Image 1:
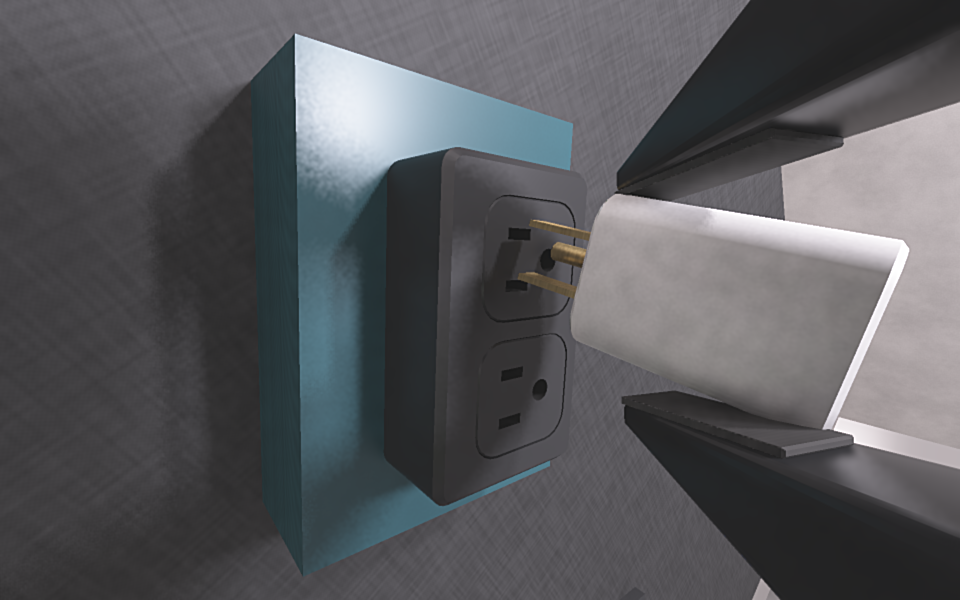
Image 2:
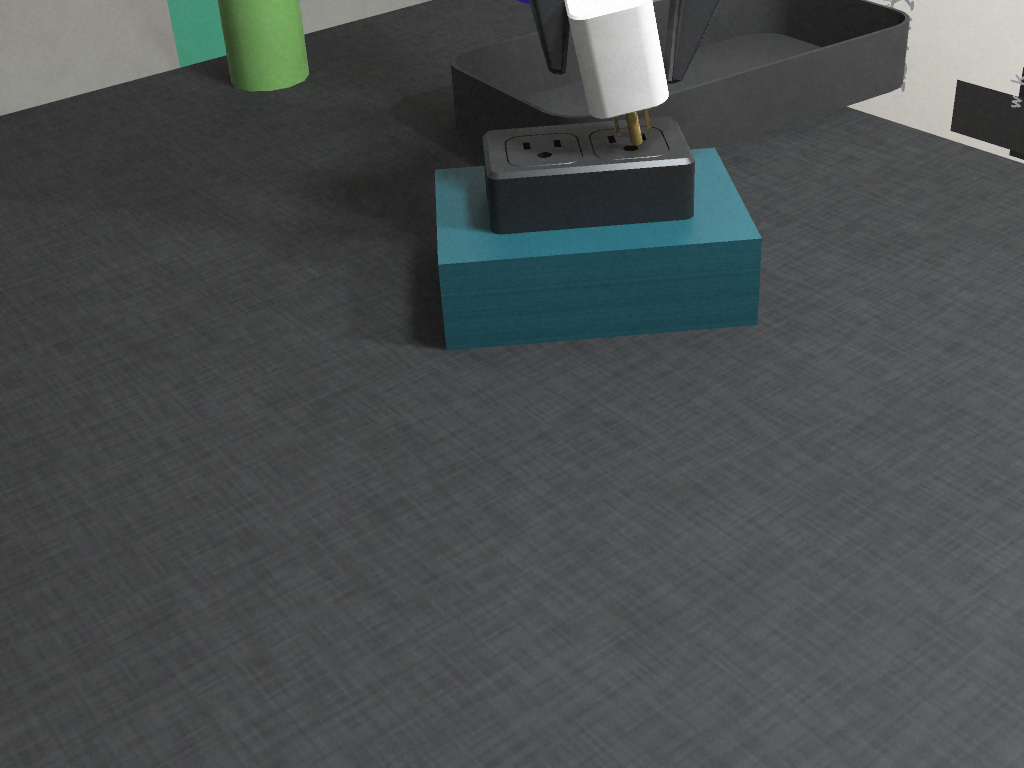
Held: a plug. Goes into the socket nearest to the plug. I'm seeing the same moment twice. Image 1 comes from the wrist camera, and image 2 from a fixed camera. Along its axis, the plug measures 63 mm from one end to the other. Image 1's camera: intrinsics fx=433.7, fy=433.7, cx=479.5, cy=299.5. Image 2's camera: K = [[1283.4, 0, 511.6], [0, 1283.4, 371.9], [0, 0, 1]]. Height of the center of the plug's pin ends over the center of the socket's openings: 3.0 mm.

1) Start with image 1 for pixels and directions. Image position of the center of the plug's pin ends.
(542,250)
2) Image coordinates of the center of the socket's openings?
(532,260)
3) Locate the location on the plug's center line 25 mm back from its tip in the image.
(637,277)
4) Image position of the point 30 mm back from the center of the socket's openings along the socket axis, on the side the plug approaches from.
(641,269)
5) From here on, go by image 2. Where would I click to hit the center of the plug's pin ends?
(635,135)
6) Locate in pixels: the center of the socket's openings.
(628,142)
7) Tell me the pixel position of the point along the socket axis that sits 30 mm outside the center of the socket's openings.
(628,72)
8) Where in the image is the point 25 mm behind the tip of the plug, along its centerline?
(624,82)
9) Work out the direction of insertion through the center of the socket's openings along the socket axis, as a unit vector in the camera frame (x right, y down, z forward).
[0.06, 0.84, 0.53]
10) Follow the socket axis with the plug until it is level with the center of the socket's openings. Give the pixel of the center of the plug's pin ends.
(635,142)
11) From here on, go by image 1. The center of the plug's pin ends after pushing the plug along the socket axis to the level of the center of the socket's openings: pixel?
(533,249)
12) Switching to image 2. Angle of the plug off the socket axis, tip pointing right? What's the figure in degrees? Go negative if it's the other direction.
+9
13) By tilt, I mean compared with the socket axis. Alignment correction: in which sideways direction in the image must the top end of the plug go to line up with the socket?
Right
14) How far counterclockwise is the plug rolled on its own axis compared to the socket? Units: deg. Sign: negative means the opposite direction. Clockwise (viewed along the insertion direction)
-1
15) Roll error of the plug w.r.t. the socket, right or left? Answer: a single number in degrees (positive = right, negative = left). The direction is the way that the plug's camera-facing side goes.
-1
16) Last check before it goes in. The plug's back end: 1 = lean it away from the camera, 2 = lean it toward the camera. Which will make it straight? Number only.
1
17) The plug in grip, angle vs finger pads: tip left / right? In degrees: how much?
19° right
